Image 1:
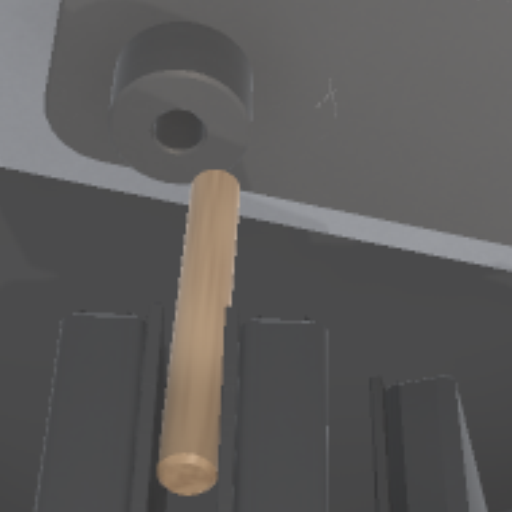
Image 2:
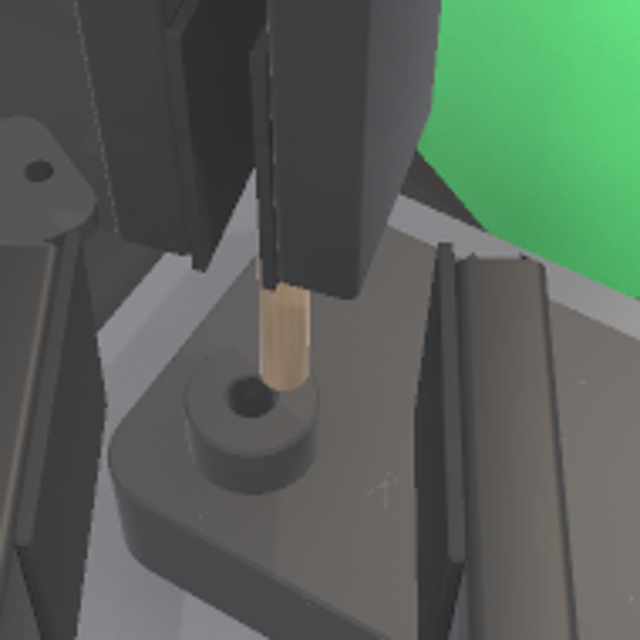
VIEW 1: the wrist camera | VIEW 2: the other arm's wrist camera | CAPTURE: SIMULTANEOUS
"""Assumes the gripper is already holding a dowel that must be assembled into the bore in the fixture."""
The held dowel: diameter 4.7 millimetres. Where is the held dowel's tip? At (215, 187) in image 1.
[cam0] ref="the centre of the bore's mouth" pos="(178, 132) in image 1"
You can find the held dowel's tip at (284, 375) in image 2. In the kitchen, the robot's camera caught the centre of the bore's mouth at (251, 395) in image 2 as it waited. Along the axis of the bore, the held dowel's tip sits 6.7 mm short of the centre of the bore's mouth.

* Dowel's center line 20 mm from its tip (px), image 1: (201, 327)
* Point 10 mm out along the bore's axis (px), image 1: (172, 201)
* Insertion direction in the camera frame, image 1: [0.05, -0.78, 0.62]
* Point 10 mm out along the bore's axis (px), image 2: (248, 337)
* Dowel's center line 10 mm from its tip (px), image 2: (284, 305)
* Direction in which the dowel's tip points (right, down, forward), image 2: [0.01, 0.64, 0.77]
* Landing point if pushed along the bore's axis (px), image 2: (285, 413)
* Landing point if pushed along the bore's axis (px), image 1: (219, 140)
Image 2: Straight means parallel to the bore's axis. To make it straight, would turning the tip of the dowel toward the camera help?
No
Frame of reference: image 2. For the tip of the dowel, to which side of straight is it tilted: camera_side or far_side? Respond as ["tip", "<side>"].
["tip", "camera_side"]
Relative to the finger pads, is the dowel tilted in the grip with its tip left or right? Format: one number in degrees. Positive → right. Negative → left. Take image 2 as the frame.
1
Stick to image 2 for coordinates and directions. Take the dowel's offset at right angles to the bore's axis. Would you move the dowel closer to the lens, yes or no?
No
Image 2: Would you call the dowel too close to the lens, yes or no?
Yes
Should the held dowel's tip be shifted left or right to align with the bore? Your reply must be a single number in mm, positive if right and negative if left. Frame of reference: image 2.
-3
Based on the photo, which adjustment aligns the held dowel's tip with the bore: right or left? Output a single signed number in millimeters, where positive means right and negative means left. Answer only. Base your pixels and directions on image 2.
-3
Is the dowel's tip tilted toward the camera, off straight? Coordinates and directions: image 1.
No.
